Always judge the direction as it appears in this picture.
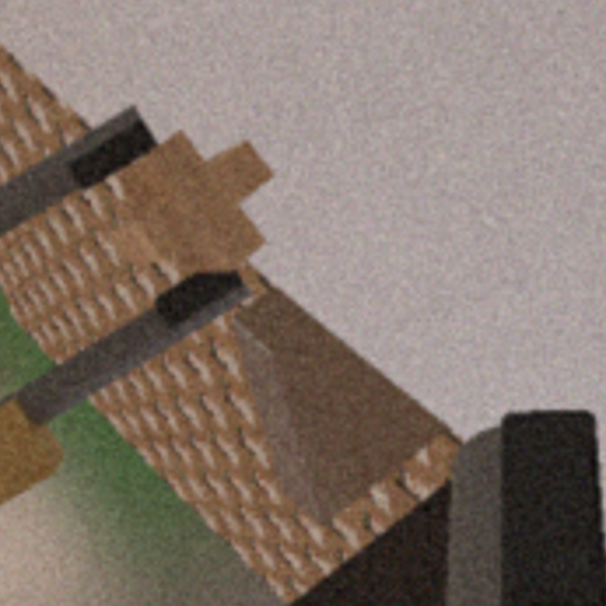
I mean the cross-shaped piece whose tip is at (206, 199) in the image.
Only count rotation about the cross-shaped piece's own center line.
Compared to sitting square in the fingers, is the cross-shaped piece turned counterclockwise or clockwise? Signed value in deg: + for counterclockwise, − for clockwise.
5.5
